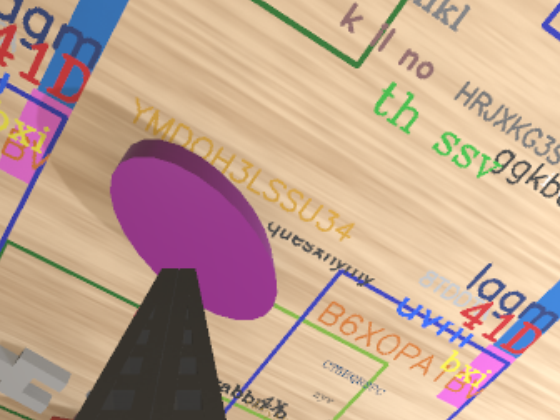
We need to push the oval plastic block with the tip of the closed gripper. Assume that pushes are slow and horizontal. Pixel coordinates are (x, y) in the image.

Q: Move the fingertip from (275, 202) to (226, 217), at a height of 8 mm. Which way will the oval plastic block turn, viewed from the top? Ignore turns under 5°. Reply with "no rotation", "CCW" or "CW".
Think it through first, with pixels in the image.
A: In the image, it goes mostly left.
The center of mass is at (198, 230). Projected to the push's height, it's at (199, 224).
The push's line passes through the center of mass.
Pushing left, through the center of mass, slides it with almost no turn.
Answer: no rotation
